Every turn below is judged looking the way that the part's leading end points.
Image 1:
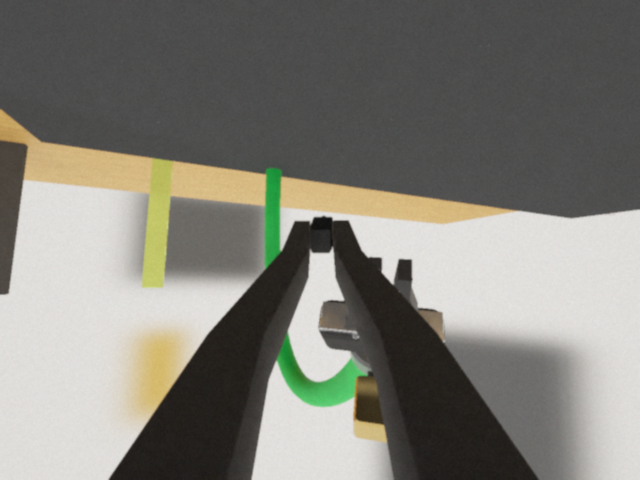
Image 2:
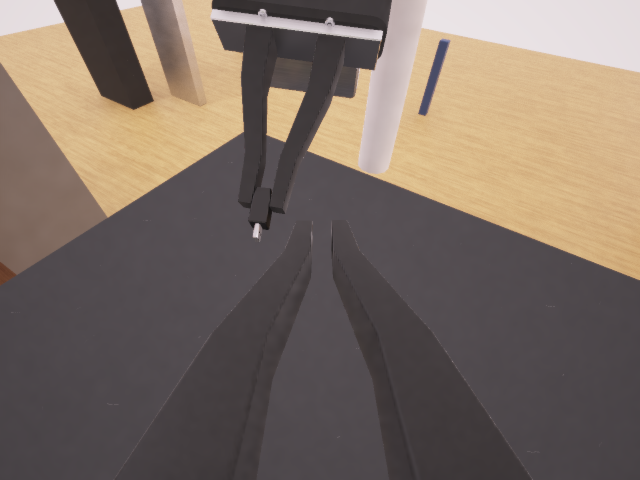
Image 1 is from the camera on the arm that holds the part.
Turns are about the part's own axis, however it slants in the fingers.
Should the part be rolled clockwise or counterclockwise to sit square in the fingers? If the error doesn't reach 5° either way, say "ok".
ok
